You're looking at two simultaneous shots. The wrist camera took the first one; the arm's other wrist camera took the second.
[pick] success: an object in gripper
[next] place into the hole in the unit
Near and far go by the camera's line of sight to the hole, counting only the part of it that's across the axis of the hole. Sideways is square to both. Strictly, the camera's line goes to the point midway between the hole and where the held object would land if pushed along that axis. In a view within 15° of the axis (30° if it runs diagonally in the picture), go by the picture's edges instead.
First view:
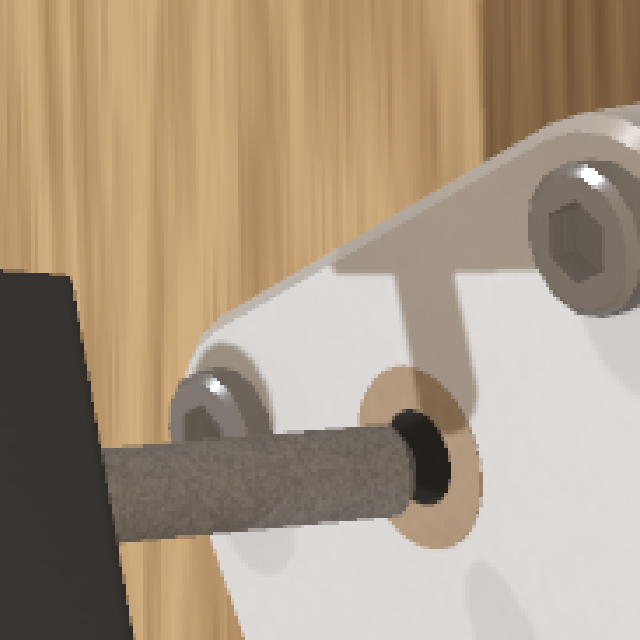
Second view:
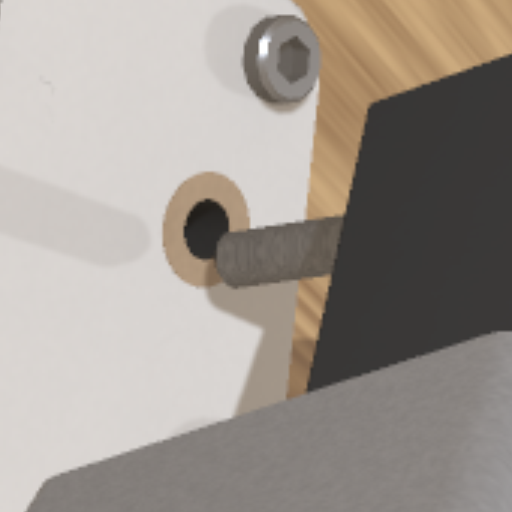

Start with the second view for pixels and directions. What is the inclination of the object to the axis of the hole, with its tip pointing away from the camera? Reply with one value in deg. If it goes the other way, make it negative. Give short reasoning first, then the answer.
Tip at (226, 261)
10 mm back along its center line: (344, 243)
If it were straight, that would be at (328, 272)
The difference has a component of 16.7 px away from the camera
At about 10.26 px/mm, that's 16.7 / 10.26 = 1.6 mm
Its back end leans asin(1.6 / 10) = 9° that way, so its tip points towards the camera
Answer: -9
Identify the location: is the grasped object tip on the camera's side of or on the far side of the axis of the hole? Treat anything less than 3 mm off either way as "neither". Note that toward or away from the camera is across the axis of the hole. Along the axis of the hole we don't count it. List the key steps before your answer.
The second view: tip at (226, 261), hole at (206, 229)
The first view: tip at (401, 468), hole at (418, 457)
Let g be the gap along the axis, d the offset away from the second view's camera, and s the offset downward in the second view
s ≈ 2.1 mm
In the second view it looks 1.6 mm out along the axis: 0.68 g + 0.73 d - 0.01 s = 1.6
In the first view it looks 0.3 mm across the axis (down is positive): -0.99 d - 0.1 s = 0.3
Solving: g = 2.9 mm, d = -0.5 mm
Answer: neither
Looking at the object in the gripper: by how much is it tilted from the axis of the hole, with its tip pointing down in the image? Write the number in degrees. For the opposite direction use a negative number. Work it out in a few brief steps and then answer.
Tip at (226, 261)
10 mm back along its center line: (344, 243)
If it were straight, that would be at (328, 272)
The difference has a component of 29.8 px up in the image
At about 14.67 px/mm, that's 29.8 / 14.67 = 2.0 mm
Its back end leans asin(2.0 / 10) = 12° that way, so its tip points down in the image
Answer: 12
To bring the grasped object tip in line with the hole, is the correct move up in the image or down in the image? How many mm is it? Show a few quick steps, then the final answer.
Tip at (226, 261), hole at (206, 229)
Gap along the axis ≈ 3.0 mm
Pushed straight in, it lands at (197, 258)
Its miss has a component of 29.4 px down in the image
Scale that way ≈ 14.03 px/mm
Offset = 29.4 / 14.03 = 2.1 mm
Answer: Up, 2.1 mm
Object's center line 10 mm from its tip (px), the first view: (199, 487)
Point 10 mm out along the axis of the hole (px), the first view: (252, 500)
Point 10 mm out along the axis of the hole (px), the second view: (306, 239)
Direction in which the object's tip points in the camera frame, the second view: [-0.89, 0.14, 0.44]
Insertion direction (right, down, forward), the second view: [-0.80, -0.04, 0.60]
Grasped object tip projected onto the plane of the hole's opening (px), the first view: (449, 456)
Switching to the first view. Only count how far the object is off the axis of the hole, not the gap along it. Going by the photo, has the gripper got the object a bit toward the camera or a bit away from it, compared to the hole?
A bit toward the camera, 2.1 mm.
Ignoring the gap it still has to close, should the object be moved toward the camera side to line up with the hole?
No
